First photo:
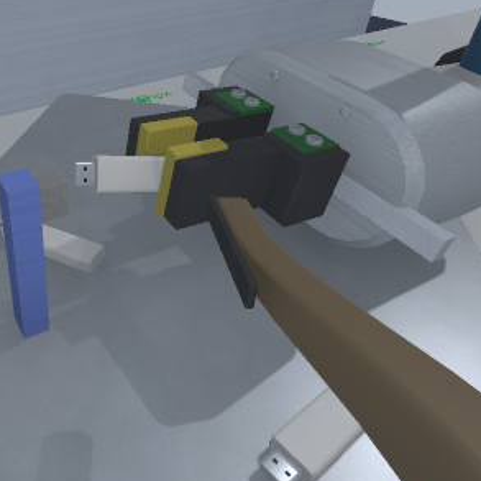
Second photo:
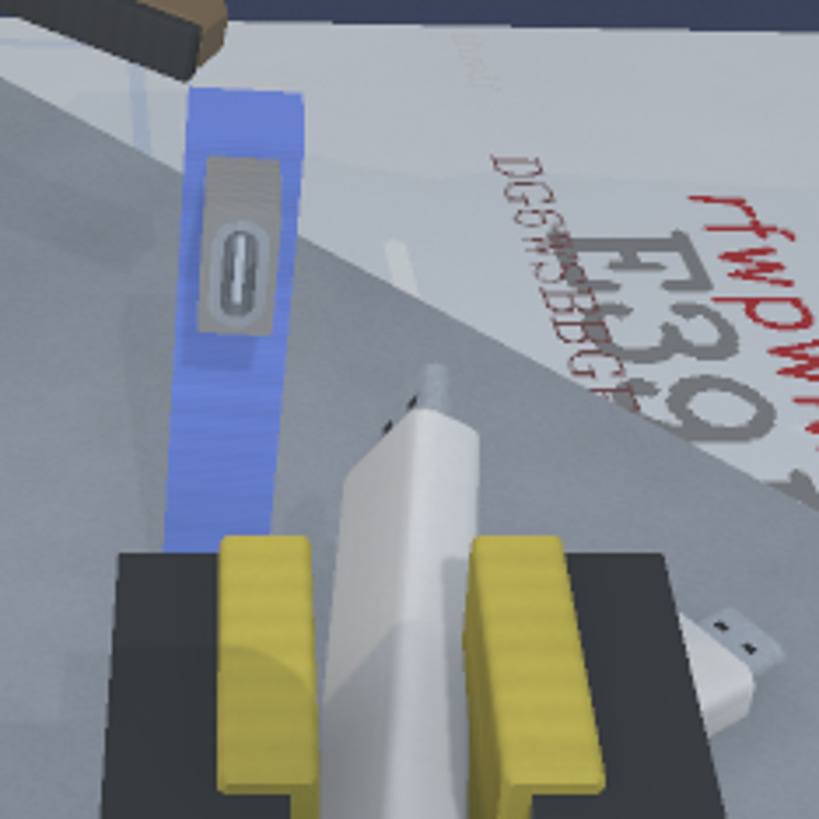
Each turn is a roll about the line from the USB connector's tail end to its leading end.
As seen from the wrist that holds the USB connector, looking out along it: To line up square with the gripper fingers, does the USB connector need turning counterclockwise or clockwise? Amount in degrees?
29 deg counterclockwise
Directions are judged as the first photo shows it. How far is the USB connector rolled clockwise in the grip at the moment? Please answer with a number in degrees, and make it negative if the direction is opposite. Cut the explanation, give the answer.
-29
